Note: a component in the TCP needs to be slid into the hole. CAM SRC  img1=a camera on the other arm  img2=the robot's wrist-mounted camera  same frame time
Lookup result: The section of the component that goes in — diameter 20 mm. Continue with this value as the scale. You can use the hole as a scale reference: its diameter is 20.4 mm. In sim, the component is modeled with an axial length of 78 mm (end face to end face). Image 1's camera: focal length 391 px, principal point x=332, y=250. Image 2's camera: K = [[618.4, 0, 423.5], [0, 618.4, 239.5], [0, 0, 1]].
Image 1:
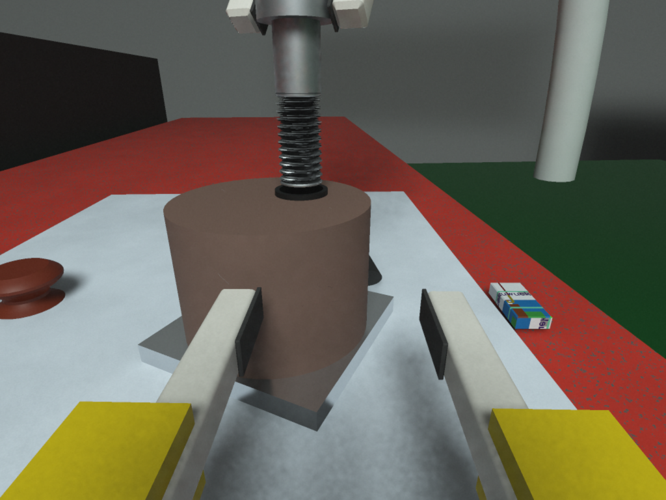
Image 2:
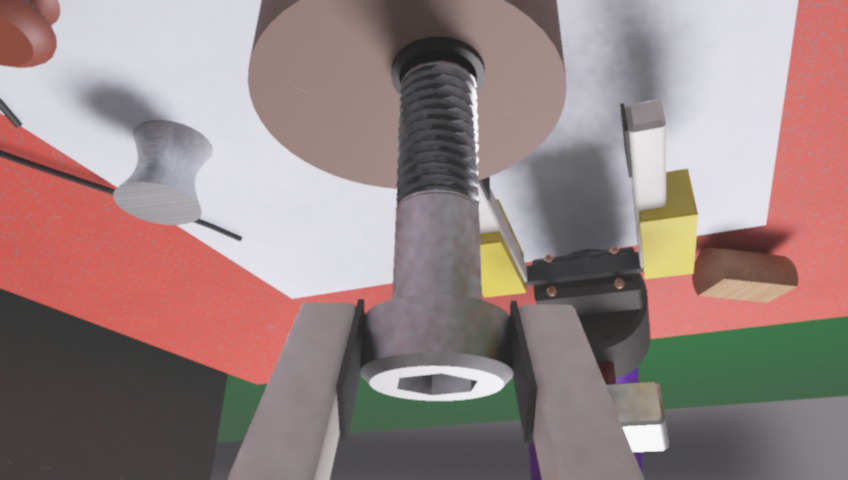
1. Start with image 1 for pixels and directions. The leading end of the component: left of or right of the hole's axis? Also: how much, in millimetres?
Right, 0.1 mm
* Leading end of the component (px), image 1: x=301, y=183
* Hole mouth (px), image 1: x=301, y=188
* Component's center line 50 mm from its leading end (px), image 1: x=297, y=63
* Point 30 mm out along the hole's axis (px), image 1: x=299, y=120
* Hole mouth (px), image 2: x=437, y=78
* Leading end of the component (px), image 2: x=438, y=85
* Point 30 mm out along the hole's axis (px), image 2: x=437, y=174
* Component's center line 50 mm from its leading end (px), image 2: x=437, y=258
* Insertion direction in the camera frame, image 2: [0.02, -0.89, 0.46]
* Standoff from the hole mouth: 2.5 mm
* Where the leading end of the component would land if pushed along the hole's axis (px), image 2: x=438, y=78
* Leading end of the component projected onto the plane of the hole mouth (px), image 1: x=301, y=188
